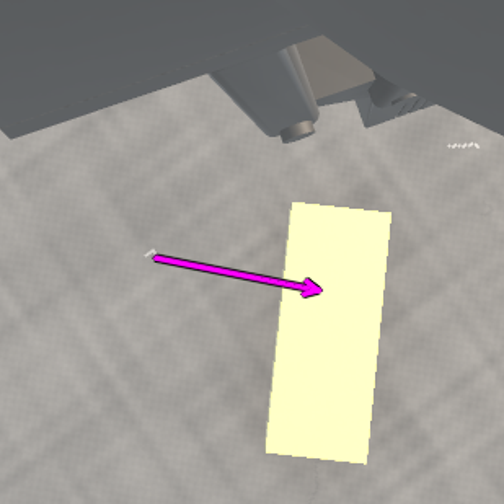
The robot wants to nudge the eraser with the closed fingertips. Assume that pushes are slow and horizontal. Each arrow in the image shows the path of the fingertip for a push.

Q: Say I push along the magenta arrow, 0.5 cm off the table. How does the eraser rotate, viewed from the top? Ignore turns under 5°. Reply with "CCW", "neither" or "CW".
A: CW

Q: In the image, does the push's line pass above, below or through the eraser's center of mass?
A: Above it

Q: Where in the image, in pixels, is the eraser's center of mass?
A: (327, 331)

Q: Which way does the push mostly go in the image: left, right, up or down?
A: right
